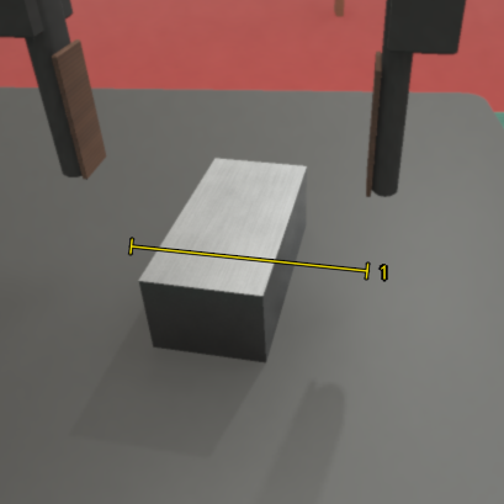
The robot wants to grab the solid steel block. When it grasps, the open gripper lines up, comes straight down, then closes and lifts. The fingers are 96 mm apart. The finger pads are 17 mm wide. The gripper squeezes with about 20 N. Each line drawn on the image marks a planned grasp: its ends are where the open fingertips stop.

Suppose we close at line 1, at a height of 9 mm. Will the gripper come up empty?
No
